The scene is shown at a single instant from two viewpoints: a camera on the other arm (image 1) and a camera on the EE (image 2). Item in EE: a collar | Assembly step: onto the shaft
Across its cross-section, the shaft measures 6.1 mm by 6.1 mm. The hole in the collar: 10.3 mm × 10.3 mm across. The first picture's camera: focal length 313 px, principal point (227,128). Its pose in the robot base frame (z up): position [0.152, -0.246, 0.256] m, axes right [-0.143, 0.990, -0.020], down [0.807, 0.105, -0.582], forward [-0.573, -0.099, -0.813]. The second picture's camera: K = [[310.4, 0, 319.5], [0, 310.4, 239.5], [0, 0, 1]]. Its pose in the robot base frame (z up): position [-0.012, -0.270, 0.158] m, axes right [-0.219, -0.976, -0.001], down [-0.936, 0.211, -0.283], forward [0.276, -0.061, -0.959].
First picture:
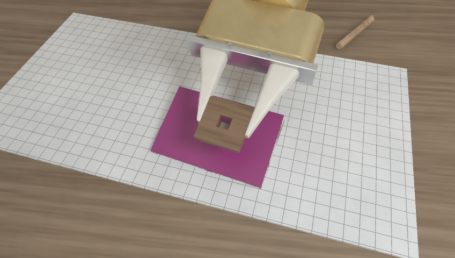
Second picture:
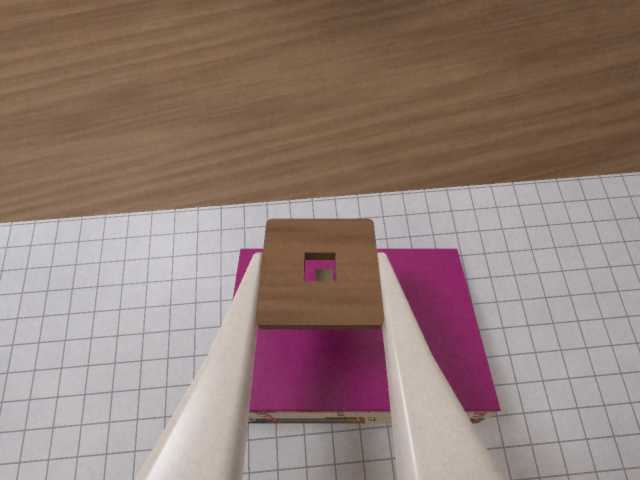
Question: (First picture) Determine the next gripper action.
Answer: It's lined up and straight, so guide it straight on.
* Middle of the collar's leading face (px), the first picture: (224,124)
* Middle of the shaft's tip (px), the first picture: (223,126)
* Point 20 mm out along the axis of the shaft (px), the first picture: (220,116)
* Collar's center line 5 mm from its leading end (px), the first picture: (224,122)
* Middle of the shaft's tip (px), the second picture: (324,276)
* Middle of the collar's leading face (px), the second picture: (320,273)
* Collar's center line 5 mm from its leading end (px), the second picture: (320,266)
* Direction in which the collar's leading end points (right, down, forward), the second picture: [0.00, 0.53, 0.85]
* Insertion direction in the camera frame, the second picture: [0.00, 0.53, 0.85]
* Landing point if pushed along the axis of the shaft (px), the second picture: (320,277)
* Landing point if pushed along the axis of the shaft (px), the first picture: (225,126)
